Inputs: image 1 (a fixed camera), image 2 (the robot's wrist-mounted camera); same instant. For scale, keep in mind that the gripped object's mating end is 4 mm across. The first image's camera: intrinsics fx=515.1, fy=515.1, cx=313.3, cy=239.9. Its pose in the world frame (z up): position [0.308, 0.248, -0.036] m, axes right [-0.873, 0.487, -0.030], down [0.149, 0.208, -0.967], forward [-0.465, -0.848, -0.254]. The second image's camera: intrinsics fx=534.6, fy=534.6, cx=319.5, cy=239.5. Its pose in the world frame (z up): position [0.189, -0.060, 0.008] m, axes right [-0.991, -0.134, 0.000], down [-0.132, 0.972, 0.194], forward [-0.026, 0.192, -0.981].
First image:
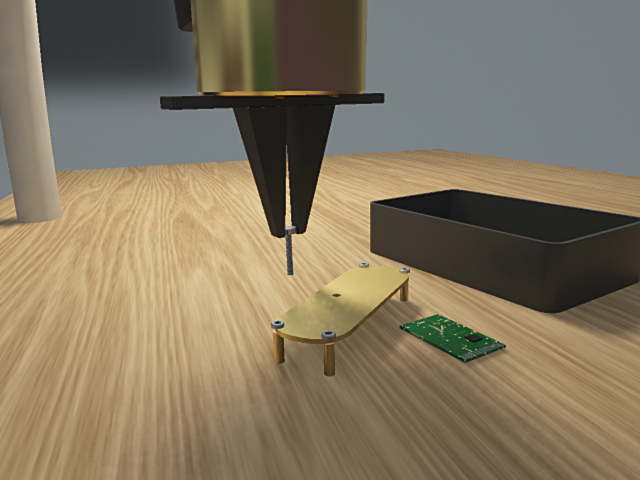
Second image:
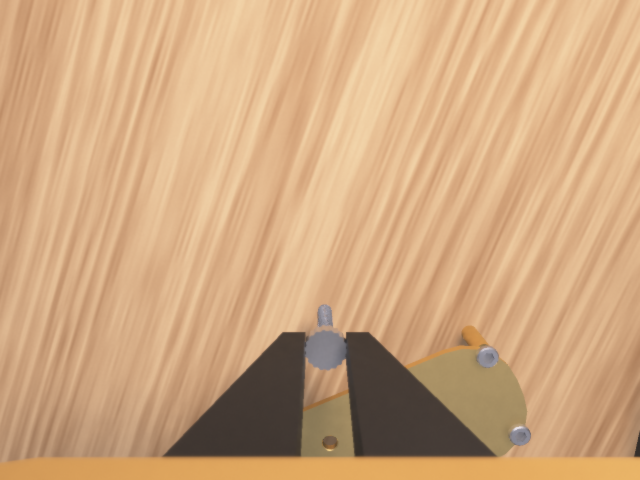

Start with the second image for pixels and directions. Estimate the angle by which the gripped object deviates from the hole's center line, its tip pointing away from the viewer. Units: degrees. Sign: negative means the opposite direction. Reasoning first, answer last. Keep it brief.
If it were straight, the gripped object would be seen about 19° from end-on
It's seen about 18° from end-on
Its back end leans 19 - 18 = 1° toward the viewer, so its tip points away from the viewer
Answer: 1
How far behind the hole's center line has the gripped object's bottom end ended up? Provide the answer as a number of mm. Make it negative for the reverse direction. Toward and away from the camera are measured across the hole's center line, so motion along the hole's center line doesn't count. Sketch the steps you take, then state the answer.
The second image: tip at (324, 310), hole at (330, 443)
The first image: tip at (290, 274), hole at (336, 295)
Let g be the gap along the axis, d the offset away from the second image's camera, and s the offset to the right in the second image
s ≈ -0.4 mm
In the second image it looks -34.2 mm out along the axis: 0.53 g + 0.85 d = -34.2
In the first image it looks 12.4 mm out along the axis: 0.93 g - 0.27 d + 0.23 s = 12.4
Solving: g = 1.5 mm, d = -41.2 mm
Answer: -41.2
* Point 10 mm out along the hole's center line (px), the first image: (336, 277)
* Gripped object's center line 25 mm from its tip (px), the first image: (288, 233)
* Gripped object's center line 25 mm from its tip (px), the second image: (325, 344)
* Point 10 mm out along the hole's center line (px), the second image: (330, 463)
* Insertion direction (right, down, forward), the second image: [0.00, -0.19, 0.98]
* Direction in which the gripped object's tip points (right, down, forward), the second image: [0.00, -0.18, 0.98]
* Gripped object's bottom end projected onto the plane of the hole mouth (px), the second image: (324, 309)
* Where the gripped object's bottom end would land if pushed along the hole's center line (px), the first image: (290, 277)
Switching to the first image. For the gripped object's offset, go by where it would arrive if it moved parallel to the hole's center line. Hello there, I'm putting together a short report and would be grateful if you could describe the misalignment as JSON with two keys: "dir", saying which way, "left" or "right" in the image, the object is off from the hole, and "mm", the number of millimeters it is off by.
{"dir": "left", "mm": 25.6}
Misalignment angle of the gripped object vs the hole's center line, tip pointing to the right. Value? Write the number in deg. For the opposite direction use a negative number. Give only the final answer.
1
